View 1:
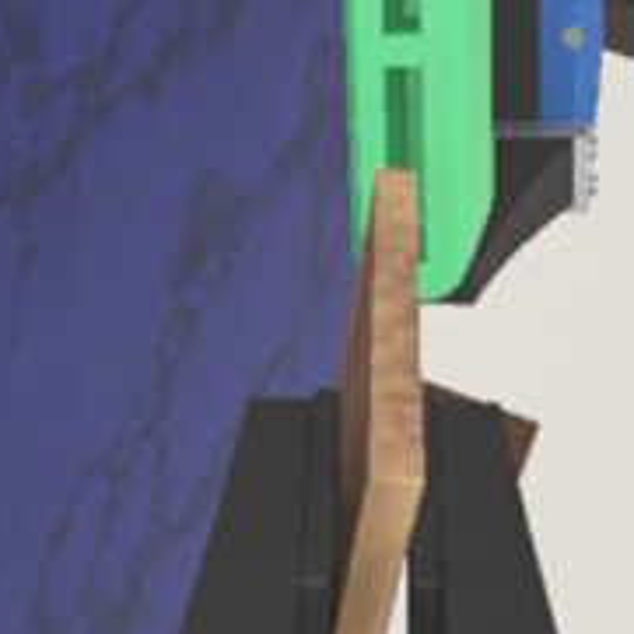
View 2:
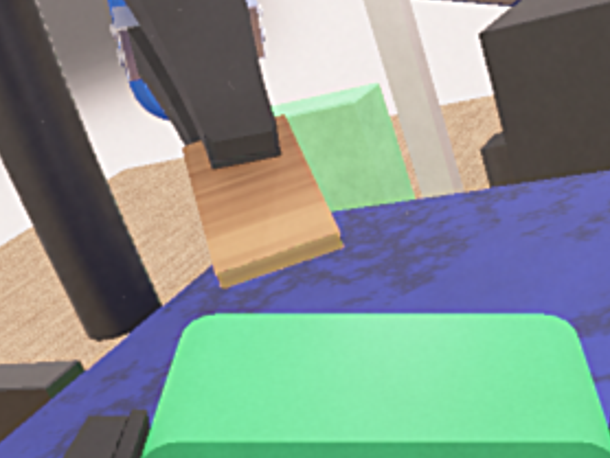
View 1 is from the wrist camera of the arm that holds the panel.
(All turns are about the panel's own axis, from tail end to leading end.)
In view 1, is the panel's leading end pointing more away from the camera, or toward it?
Away
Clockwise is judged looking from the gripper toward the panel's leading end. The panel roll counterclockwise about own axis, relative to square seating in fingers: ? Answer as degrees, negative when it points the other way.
-8
